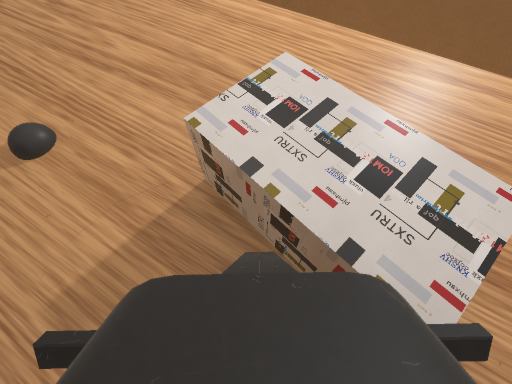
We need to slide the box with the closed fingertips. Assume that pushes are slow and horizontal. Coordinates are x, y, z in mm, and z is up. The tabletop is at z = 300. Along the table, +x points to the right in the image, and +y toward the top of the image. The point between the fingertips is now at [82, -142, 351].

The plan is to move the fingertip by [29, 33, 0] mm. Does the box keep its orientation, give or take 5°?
Yes.

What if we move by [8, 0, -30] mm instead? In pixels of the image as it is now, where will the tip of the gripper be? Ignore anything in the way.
[274, 269]

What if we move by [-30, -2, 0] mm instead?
[197, 260]
